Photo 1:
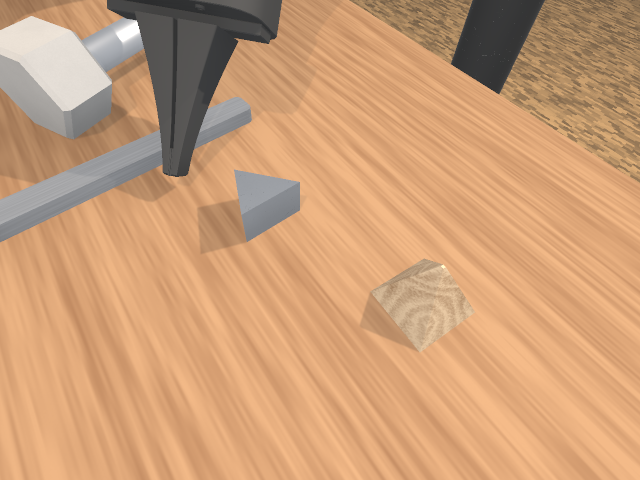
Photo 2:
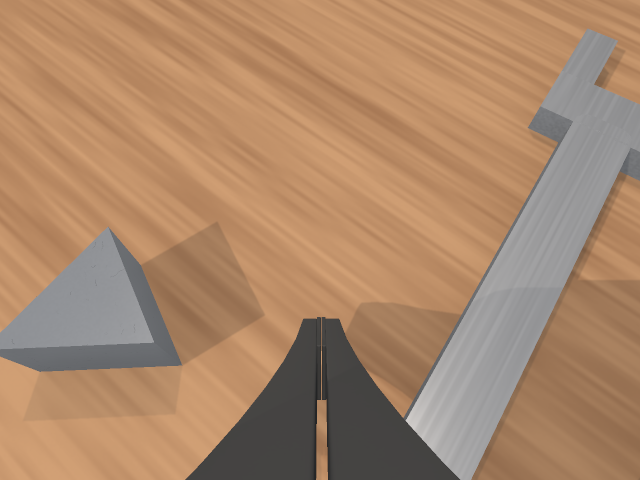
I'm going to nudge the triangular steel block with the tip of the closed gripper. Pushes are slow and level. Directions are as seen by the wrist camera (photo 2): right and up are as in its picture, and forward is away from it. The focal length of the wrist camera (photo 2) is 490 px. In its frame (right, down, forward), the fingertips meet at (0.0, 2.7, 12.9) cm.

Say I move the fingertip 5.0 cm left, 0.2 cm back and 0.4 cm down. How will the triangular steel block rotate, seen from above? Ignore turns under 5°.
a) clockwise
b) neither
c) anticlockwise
a

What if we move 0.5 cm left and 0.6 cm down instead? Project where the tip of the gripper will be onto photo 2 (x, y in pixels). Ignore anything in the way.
(300, 363)

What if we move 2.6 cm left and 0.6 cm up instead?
(223, 319)
